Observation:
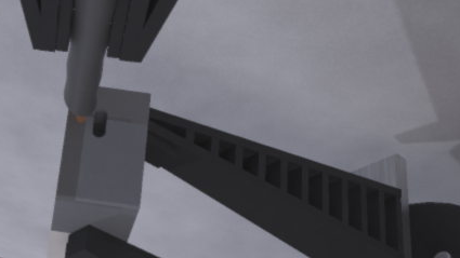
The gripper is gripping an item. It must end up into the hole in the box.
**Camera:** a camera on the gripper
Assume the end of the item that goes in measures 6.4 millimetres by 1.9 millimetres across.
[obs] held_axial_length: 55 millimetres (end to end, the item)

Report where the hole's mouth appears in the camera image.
[99, 122]
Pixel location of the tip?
[78, 109]
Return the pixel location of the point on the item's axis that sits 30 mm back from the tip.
[91, 24]
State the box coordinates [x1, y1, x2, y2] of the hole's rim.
[92, 108, 107, 137]
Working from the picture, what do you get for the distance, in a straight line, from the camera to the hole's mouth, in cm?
16.1 cm
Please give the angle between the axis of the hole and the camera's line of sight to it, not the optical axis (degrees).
36°
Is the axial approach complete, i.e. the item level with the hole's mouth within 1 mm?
Yes
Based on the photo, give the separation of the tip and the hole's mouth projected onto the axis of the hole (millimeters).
0 mm
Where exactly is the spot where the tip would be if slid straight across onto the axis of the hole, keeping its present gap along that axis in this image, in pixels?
[100, 121]
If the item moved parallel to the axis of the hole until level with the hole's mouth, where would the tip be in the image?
[78, 110]
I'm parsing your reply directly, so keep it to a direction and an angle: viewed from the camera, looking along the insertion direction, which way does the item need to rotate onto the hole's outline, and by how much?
clockwise 22°
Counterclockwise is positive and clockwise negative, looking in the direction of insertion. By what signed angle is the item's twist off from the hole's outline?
+22°
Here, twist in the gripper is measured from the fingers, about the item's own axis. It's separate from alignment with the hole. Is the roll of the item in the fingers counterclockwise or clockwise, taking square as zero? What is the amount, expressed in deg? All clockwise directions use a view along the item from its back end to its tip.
Counterclockwise, 22°
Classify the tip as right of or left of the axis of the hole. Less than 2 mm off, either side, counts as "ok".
Left
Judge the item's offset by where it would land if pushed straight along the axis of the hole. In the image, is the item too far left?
Yes
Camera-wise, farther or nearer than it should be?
Farther
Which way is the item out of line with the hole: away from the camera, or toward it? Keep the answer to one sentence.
It is out of line away from the camera.
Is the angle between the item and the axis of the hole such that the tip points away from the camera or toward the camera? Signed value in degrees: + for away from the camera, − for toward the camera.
8
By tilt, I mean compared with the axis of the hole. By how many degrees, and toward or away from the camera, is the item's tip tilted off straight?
8 degrees, away from the camera.
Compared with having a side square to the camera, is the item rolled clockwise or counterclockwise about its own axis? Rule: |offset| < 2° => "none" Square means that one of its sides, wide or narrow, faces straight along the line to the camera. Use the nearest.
Counterclockwise
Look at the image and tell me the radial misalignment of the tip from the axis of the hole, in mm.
5 mm
